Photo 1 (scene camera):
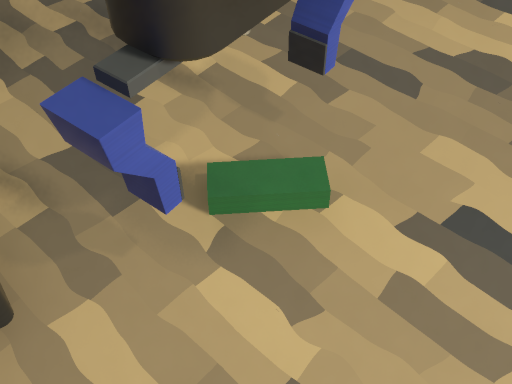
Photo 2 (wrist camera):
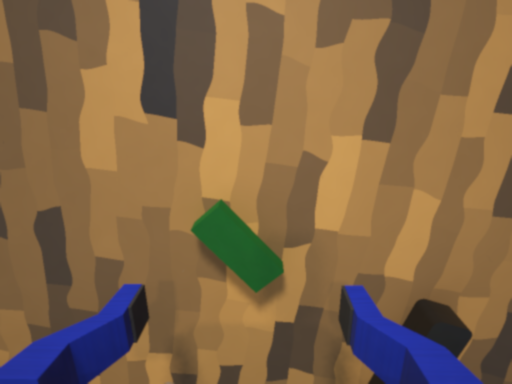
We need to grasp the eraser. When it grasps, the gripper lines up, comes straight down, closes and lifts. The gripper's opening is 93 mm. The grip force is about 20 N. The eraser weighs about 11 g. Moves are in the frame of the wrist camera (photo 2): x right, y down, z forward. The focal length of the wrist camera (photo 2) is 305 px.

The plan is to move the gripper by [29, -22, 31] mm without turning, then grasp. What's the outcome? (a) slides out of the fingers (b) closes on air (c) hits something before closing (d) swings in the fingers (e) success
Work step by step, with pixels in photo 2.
Open fingertips: [215, 244] and [375, 244]
Their height above the table: 5 mm
Way in: a finger hits the eraser at [212, 234].
Answer: c

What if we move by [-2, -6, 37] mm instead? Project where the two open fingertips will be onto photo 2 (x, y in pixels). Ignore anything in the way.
[166, 269] and [320, 270]

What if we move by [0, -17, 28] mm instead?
[164, 254] and [326, 255]

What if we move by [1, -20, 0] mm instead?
[149, 260] and [341, 261]
